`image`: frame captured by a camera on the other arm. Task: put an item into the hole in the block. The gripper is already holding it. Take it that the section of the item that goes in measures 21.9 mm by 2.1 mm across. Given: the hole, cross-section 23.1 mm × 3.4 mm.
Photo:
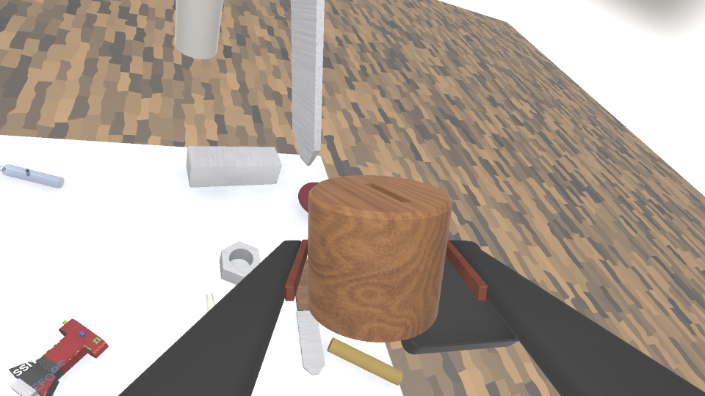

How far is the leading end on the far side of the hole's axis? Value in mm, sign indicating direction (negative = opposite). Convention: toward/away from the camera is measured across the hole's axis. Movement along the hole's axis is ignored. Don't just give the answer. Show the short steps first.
Leading end at x=305, y=161, hole at x=385, y=192
Gap along the axis ≈ 7.6 mm
Pushed straight in, it lands at x=305, y=183
Its miss has a component of 5.0 px away from the camera
Scale that way ≈ 0.78 px/mm
Offset = 5.0 / 0.78 = 6.4 mm
Answer: 6.4

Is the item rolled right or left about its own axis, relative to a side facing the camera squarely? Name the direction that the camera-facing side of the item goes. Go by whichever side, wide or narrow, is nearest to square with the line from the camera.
Right

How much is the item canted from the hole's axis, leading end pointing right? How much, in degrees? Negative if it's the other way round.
-1

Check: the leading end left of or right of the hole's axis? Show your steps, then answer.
Leading end at x=305, y=161, hole at x=385, y=192
Gap along the axis ≈ 7.6 mm
Pushed straight in, it lands at x=305, y=183
Its miss has a component of 80.9 px left
Scale that way ≈ 2.96 px/mm
Offset = 80.9 / 2.96 = 27.3 mm
Answer: Left

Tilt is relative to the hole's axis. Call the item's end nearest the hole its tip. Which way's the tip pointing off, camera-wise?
Away from the camera.

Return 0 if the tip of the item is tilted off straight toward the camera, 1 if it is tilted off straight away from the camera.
1
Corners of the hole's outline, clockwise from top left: x=363, y=183, x=371, y=183, x=411, y=201, x=402, y=202
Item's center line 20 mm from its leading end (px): x=305, y=102
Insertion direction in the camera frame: [-0.05, 0.96, 0.29]
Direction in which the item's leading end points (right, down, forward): [-0.06, 0.88, 0.47]
